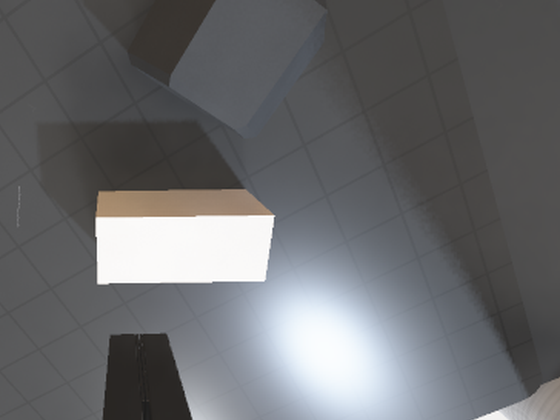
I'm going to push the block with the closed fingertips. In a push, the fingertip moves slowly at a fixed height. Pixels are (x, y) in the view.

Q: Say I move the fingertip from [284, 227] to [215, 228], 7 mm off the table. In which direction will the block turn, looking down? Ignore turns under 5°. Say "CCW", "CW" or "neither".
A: neither
